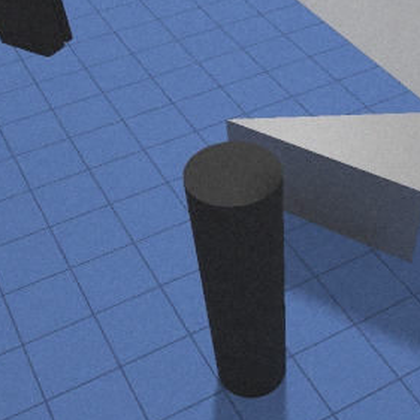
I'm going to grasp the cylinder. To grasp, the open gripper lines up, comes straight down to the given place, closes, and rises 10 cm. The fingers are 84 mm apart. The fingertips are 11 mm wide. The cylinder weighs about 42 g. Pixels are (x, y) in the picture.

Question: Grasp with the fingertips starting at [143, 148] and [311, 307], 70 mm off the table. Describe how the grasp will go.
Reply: It's held firmly, and lifts cleanly.
